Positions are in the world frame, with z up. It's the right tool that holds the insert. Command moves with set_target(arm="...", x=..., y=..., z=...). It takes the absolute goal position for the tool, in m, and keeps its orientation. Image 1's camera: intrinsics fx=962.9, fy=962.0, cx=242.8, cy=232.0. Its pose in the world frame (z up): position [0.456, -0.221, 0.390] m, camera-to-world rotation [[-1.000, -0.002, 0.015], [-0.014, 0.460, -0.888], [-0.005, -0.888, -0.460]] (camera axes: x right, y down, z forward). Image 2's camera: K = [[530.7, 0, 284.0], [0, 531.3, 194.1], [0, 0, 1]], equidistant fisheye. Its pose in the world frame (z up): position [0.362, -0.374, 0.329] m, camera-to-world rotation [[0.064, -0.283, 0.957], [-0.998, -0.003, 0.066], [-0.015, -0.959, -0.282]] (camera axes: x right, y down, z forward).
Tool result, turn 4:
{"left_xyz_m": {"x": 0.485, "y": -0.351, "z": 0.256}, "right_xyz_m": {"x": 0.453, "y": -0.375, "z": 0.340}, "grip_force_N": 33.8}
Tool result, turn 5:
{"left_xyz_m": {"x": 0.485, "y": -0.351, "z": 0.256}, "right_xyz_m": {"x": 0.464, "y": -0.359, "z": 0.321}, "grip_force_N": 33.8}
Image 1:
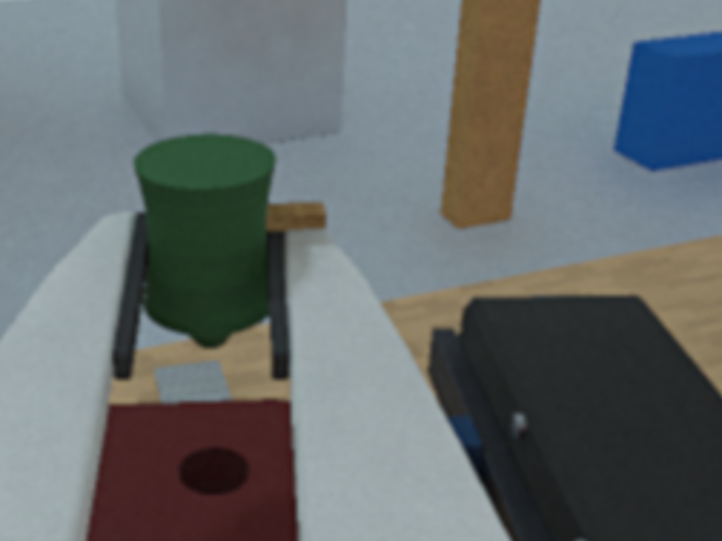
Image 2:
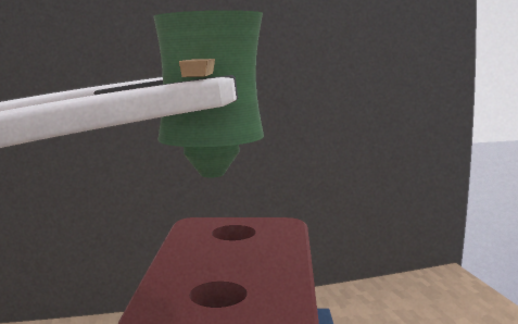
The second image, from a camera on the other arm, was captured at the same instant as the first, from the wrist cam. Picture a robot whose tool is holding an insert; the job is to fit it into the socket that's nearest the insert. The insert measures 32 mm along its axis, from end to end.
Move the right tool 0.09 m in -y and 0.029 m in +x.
set_target(arm="right", x=0.493, y=-0.449, z=0.321)
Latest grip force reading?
33.8 N
